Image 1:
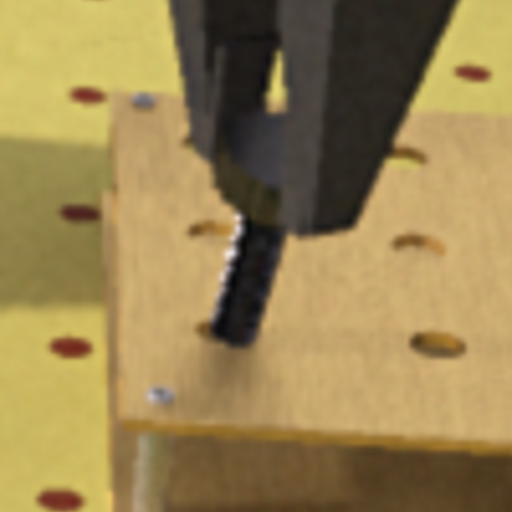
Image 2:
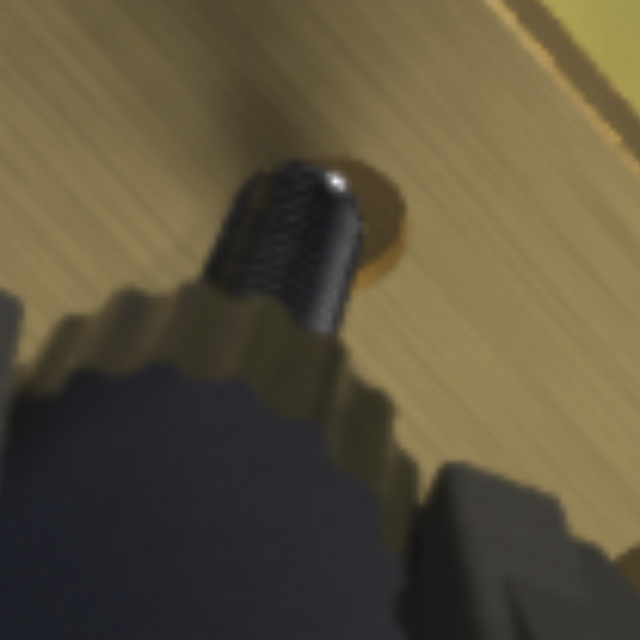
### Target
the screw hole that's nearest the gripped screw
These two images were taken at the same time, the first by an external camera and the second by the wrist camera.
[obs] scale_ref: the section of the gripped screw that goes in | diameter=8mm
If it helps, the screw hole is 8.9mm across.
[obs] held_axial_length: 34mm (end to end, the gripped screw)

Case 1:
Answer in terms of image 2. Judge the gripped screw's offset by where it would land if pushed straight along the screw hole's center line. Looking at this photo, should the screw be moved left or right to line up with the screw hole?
It should be moved right.
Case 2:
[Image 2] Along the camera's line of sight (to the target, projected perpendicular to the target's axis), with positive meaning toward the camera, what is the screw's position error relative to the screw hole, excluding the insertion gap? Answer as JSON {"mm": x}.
{"mm": 1}
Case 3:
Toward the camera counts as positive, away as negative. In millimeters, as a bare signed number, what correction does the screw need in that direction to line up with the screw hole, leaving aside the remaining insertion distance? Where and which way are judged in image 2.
-1
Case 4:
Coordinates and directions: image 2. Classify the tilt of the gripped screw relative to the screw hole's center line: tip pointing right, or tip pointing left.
Right
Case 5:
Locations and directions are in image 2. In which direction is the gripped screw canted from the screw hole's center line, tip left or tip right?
Right
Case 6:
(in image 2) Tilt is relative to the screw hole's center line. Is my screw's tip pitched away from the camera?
Yes.
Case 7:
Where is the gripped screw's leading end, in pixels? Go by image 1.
(232, 333)
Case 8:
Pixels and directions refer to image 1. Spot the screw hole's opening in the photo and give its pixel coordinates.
(224, 332)
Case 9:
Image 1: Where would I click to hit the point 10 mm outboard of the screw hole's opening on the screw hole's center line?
(230, 273)
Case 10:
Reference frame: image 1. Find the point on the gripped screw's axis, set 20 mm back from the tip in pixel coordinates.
(262, 228)
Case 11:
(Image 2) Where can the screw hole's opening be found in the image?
(334, 227)
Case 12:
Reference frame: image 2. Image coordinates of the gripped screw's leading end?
(299, 222)
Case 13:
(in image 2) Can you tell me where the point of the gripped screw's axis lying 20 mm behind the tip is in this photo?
(234, 400)
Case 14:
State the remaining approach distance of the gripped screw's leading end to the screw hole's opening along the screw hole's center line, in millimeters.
1 mm
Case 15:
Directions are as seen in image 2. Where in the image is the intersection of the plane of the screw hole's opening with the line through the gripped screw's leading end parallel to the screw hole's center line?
(298, 214)
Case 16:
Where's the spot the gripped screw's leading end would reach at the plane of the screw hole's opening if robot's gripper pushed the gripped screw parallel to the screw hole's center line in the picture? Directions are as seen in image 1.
(231, 338)
